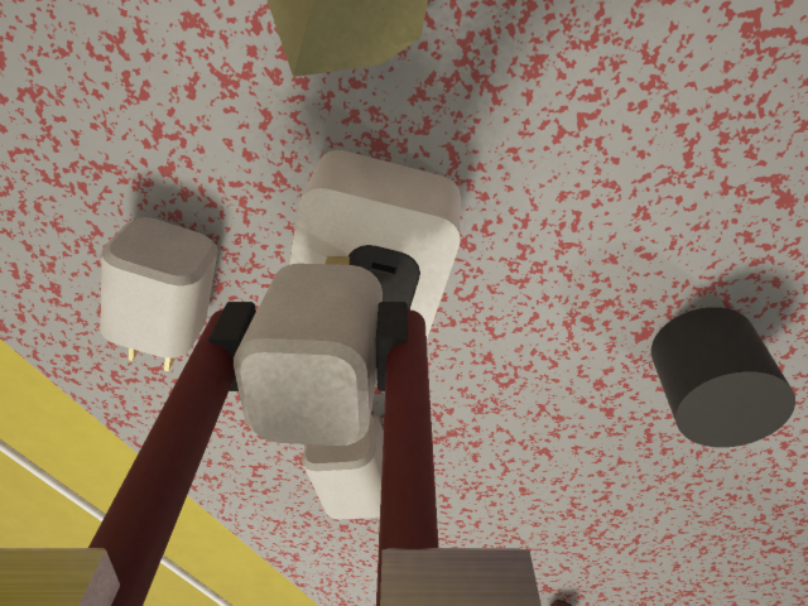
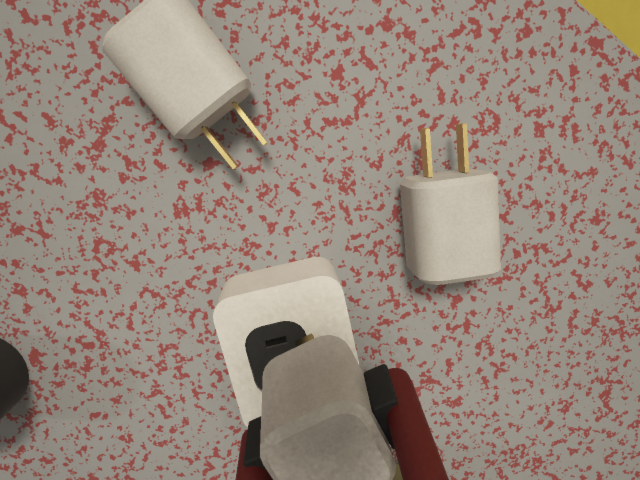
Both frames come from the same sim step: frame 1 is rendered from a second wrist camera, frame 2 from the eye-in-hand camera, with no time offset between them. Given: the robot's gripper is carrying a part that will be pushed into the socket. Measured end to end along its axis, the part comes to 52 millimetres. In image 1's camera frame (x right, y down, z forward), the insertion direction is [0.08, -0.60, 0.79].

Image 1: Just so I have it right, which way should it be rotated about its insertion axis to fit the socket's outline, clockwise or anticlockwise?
Clockwise
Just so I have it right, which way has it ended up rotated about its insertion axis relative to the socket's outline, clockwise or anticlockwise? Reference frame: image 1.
Anticlockwise
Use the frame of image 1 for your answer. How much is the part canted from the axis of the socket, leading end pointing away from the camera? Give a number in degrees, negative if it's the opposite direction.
4
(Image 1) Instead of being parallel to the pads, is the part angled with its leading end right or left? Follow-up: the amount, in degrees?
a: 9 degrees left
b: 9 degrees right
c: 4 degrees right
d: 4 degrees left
c
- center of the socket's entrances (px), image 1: x=378, y=286
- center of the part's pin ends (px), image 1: x=340, y=277
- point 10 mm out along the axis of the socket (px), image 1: x=374, y=307
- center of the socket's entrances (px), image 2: x=280, y=358
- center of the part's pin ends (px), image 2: x=312, y=352
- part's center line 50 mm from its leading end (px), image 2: x=329, y=461
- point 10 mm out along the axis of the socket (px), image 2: x=280, y=373
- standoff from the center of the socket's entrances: 0.7 mm
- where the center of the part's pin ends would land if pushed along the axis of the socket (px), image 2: x=312, y=352
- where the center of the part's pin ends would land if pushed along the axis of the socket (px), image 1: x=340, y=276
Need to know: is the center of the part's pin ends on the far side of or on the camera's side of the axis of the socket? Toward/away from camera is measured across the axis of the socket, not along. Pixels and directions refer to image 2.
camera's side
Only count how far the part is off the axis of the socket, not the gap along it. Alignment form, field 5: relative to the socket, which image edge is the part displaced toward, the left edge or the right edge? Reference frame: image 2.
Right edge
